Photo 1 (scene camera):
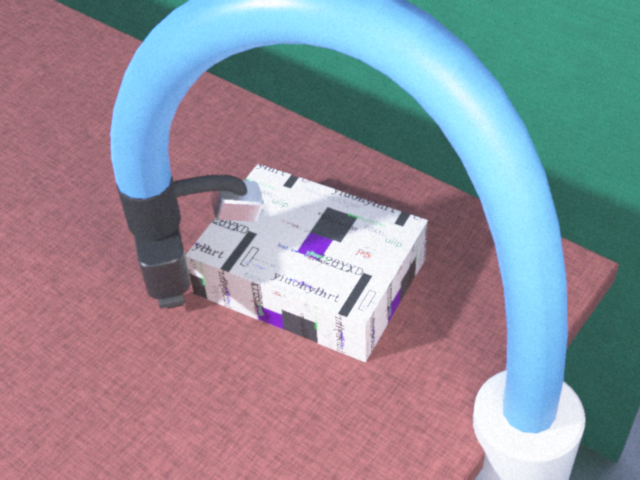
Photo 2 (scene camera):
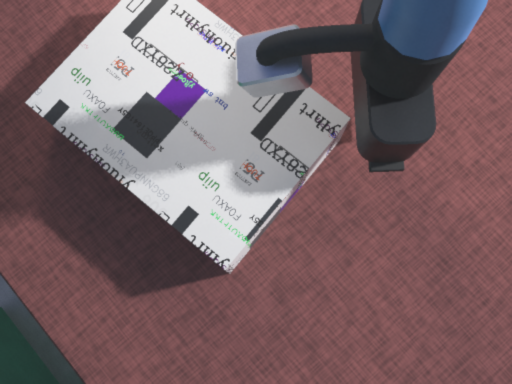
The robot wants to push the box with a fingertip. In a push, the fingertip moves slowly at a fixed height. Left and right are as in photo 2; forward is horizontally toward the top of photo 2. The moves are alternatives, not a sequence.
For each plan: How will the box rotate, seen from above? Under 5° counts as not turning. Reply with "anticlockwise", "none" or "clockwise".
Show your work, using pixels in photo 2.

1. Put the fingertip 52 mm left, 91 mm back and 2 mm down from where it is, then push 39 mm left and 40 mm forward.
Center of mass: (191, 122)
Path: (299, 238) to (247, 185)
Looking along the push, its line passes 2 mm left of the center of mass.
That leaves almost no lever to turn it.
Answer: none

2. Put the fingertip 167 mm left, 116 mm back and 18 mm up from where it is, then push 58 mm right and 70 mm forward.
Center of mass: (191, 122)
Path: (137, 270) to (221, 172)
Looking along the push, its line passes 42 mm right of the center of mass.
Pushing on the right turns it counterclockwise.
Answer: anticlockwise

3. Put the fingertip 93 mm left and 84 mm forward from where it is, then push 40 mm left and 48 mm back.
Center of mass: (191, 122)
Path: (245, 19) to (194, 76)
Looking along the push, its line passes 28 mm right of the center of mass.
Pushing on the right turns it counterclockwise.
Answer: anticlockwise

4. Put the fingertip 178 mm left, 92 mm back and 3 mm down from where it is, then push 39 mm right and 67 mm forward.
Center of mass: (191, 122)
Path: (129, 239) to (184, 152)
Looking along the push, its line passes 3 mm right of the center of mass.
That leaves almost no lever to turn it.
Answer: none

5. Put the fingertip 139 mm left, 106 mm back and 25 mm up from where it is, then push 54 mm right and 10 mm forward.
Center of mass: (191, 122)
Path: (176, 255) to (253, 241)
Looking along the push, its line passes 96 mm right of the center of mass.
Pushing on the right turns it counterclockwise.
Answer: anticlockwise

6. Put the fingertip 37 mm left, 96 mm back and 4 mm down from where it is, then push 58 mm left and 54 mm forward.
Center of mass: (191, 122)
Path: (319, 245) to (241, 174)
Looking along the push, its line passes 1 mm left of the center of mass.
That leaves almost no lever to turn it.
Answer: none
